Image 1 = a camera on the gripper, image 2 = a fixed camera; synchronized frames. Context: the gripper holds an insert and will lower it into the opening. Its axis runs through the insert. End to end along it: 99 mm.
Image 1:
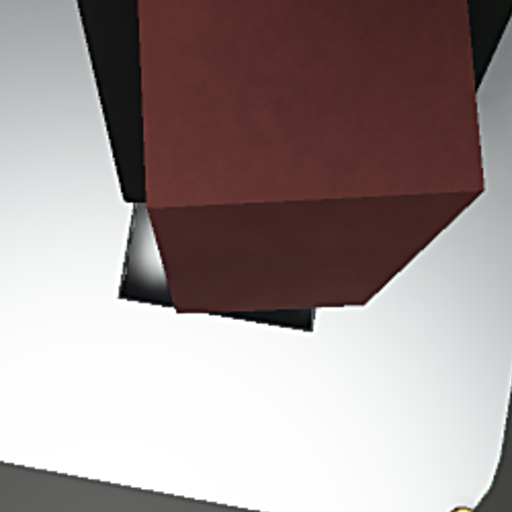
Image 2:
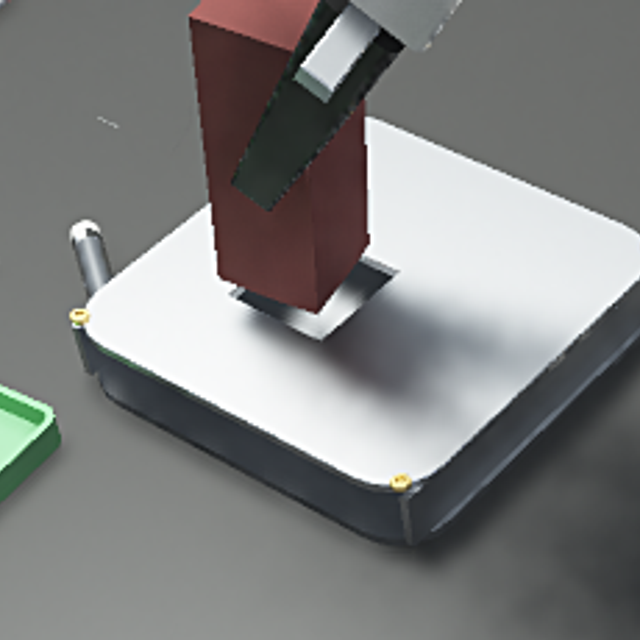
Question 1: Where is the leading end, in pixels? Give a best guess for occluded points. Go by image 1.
(264, 218)

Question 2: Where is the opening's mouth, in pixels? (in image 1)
(230, 218)

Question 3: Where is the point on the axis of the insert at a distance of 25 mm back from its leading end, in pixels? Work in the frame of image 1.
(270, 190)

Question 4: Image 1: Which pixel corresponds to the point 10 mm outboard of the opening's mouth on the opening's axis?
(230, 214)

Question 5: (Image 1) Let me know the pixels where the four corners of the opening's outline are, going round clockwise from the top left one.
(152, 109), (342, 139), (310, 329), (120, 296)

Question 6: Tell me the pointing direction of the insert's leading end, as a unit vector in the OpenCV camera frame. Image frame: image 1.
[0.09, 0.17, 0.98]

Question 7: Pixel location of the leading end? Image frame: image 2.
(294, 261)

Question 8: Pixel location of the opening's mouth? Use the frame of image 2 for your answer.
(313, 283)

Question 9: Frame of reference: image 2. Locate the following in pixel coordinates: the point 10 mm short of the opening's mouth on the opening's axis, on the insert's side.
(309, 259)

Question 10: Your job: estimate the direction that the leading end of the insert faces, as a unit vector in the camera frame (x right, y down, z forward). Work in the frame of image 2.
[-0.05, 0.58, 0.81]

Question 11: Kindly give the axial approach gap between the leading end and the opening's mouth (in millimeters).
13.4

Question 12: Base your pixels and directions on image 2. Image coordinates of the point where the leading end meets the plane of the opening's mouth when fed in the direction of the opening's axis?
(300, 294)

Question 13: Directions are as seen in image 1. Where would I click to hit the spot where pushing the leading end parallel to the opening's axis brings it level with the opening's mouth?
(262, 223)

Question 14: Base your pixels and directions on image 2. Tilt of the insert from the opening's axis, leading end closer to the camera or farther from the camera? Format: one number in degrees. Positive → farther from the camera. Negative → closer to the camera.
5.0

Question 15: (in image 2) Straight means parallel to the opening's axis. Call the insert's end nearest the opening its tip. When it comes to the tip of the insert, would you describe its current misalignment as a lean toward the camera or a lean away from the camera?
Away

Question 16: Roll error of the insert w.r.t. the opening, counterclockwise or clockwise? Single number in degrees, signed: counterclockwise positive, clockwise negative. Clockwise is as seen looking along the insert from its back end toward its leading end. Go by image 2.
12.5

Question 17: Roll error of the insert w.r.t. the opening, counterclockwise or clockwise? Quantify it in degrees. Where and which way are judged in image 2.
12.5° counterclockwise

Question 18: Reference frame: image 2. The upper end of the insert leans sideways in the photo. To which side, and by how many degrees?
Right, 4.8°

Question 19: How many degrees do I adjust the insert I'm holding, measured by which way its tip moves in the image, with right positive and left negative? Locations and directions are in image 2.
4.8°

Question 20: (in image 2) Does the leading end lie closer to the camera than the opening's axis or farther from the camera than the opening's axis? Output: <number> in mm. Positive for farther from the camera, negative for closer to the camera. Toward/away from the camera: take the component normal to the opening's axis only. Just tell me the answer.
-4.5

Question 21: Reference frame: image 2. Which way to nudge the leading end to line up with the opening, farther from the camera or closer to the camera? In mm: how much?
4.5 mm farther
